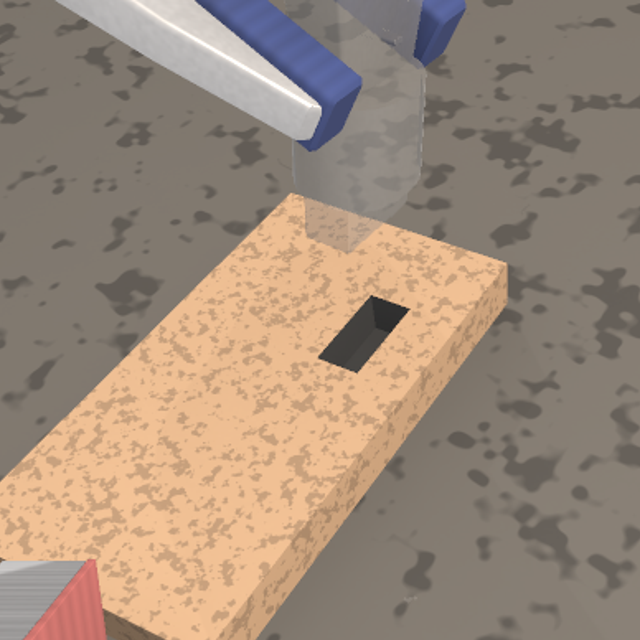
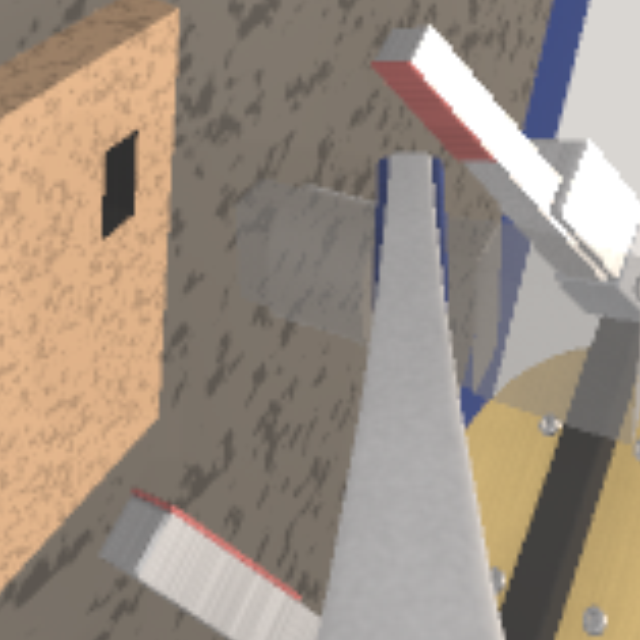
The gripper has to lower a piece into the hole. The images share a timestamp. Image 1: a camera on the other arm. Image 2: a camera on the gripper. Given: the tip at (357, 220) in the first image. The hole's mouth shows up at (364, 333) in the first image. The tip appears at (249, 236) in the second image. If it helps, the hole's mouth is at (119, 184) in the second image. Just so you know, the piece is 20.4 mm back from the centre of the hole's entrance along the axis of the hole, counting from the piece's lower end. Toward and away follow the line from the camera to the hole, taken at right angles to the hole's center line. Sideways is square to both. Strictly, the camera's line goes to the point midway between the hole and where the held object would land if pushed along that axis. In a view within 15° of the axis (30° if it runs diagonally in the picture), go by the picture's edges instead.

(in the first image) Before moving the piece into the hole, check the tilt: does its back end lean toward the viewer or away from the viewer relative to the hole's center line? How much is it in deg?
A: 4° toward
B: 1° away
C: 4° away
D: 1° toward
C

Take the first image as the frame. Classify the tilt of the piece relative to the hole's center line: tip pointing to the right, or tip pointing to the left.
left

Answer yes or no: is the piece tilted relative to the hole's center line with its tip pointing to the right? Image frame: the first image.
no

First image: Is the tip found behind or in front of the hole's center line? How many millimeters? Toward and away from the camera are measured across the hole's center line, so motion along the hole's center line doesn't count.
in front, 1.0 mm

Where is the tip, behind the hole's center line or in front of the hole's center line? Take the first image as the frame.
in front
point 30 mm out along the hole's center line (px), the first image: (337, 153)
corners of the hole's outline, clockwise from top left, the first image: (371, 295), (410, 308), (357, 373), (316, 358)
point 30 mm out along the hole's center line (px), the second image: (304, 274)
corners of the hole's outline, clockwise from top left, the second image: (103, 152), (137, 128), (134, 214), (101, 241)
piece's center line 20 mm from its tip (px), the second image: (388, 277)
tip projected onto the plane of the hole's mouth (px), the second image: (127, 178)
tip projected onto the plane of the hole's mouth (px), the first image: (374, 336)

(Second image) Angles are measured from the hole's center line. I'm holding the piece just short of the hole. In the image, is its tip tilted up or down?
Down
